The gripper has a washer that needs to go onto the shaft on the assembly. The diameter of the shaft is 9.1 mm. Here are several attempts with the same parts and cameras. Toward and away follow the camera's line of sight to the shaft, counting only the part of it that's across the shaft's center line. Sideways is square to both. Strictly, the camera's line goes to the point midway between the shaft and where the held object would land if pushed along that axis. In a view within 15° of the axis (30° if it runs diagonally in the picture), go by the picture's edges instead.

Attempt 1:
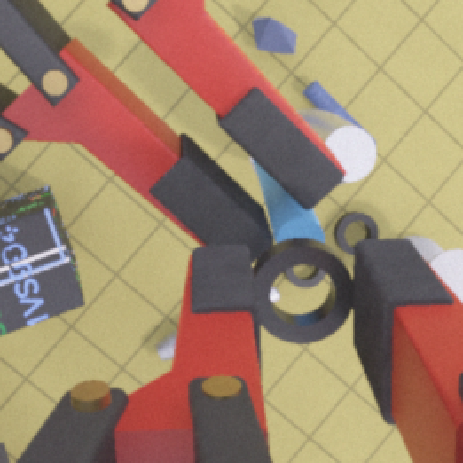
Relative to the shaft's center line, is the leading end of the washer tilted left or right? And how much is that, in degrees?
Left, 2°
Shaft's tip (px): (300, 241)
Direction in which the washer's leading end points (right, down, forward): [0.00, -0.22, 0.97]
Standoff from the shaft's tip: 6.1 mm

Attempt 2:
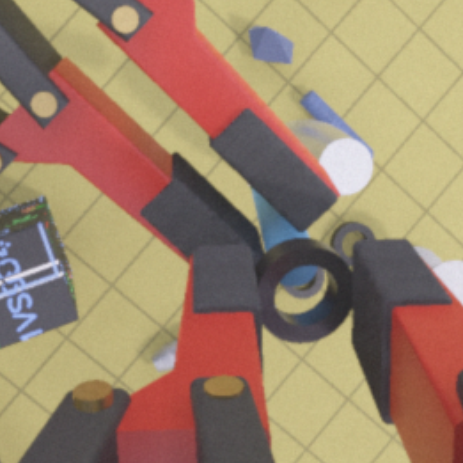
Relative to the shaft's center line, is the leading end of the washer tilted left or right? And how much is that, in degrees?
Left, 10°
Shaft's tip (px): (293, 264)
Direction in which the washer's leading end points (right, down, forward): [-0.17, -0.25, 0.95]
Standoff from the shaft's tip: 3.1 mm

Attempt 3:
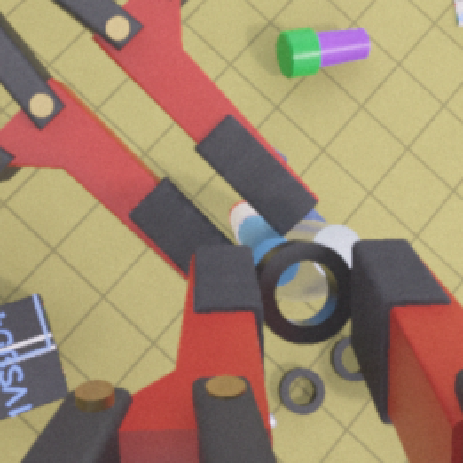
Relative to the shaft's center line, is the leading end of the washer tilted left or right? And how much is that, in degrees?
Left, 11°
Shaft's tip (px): (275, 262)
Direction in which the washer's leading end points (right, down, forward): [-0.16, 0.00, 0.99]
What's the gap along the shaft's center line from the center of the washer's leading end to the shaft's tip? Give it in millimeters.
Unclear when looking along the axis: probably 0 to 14 mm. A look from the side would help.

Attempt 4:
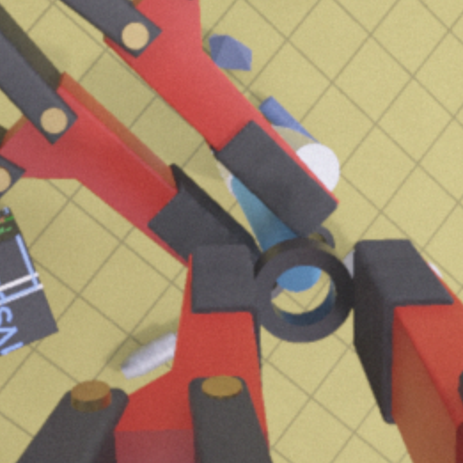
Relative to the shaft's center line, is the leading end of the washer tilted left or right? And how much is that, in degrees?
Right, 3°
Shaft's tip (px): (297, 270)
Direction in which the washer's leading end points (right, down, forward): [-0.02, -0.25, 0.97]
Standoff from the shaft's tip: 7.2 mm

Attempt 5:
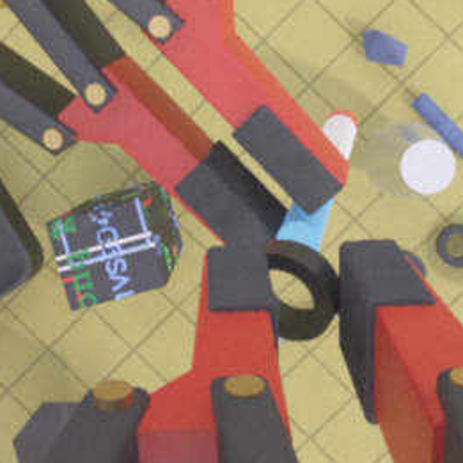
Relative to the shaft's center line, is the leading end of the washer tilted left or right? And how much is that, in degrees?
Right, 12°
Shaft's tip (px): (298, 241)
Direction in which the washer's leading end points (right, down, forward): [0.51, -0.43, 0.75]
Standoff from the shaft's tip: 26.3 mm

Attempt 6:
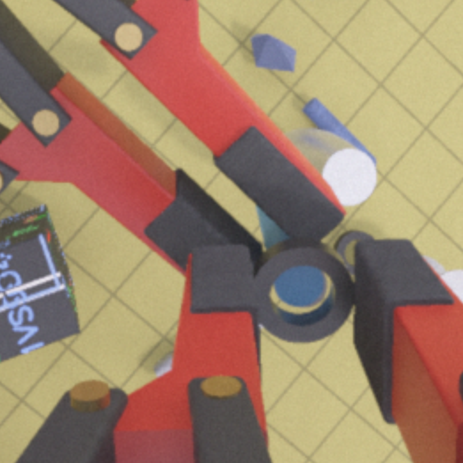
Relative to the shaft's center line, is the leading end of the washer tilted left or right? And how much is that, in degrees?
0°
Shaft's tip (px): (299, 283)
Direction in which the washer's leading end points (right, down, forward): [0.02, -0.26, 0.97]
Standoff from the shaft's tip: 0.1 mm

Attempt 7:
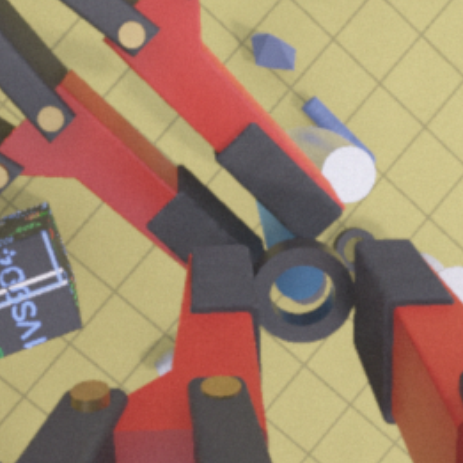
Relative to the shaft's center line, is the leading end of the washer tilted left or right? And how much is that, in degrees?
0°
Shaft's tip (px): (298, 277)
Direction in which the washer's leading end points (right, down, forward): [0.02, -0.26, 0.97]
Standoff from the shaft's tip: 3.2 mm

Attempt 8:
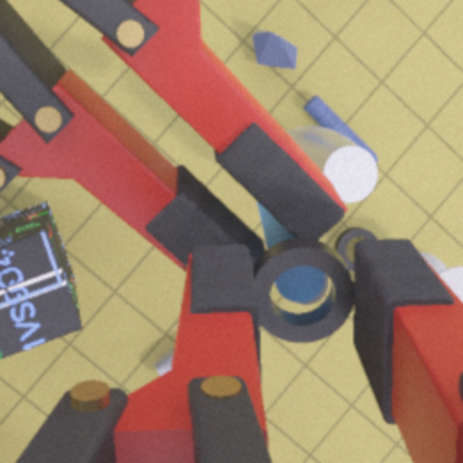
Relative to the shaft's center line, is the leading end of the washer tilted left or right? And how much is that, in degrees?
0°
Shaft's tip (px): (300, 279)
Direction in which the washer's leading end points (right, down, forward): [0.02, -0.26, 0.97]
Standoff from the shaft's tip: 1.0 mm
